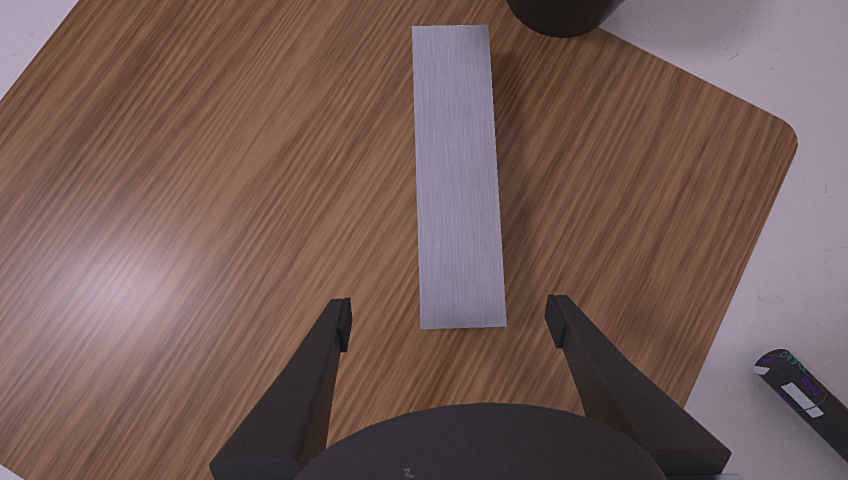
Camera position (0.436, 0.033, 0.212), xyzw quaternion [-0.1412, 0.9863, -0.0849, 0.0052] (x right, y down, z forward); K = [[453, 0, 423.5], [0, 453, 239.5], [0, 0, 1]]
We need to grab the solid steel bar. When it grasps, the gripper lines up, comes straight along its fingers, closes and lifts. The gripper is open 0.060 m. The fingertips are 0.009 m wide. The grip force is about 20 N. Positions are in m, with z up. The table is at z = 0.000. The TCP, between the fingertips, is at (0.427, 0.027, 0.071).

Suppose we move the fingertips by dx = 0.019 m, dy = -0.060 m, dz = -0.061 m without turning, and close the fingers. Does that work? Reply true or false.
true
